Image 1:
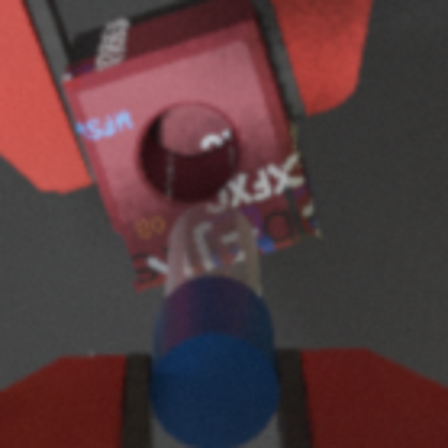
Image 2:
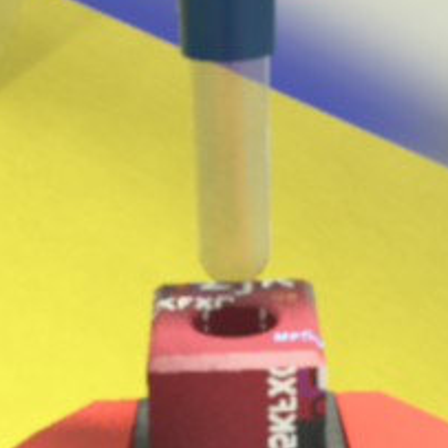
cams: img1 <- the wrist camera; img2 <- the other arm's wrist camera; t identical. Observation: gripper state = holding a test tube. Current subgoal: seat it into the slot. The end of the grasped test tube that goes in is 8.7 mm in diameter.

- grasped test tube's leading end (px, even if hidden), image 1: (212, 232)
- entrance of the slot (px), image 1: (189, 155)
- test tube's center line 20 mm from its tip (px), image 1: (213, 303)
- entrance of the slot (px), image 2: (234, 318)
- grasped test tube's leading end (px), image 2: (234, 282)
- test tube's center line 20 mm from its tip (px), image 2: (229, 113)
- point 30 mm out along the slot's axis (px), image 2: (226, 47)
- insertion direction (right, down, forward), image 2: [0.04, 0.85, 0.53]
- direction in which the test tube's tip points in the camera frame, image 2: [0.04, 0.85, 0.53]
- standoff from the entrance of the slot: 1.2 mm
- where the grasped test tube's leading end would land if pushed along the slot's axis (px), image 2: (234, 291)
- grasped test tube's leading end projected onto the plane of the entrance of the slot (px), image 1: (212, 229)

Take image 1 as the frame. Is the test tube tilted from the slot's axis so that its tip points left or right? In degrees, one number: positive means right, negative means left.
0

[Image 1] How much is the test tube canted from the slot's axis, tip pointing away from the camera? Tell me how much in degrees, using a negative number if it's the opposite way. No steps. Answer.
0

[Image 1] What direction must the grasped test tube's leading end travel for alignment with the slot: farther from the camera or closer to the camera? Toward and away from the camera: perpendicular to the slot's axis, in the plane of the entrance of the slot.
closer

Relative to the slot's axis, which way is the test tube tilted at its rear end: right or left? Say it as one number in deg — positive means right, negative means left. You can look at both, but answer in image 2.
0
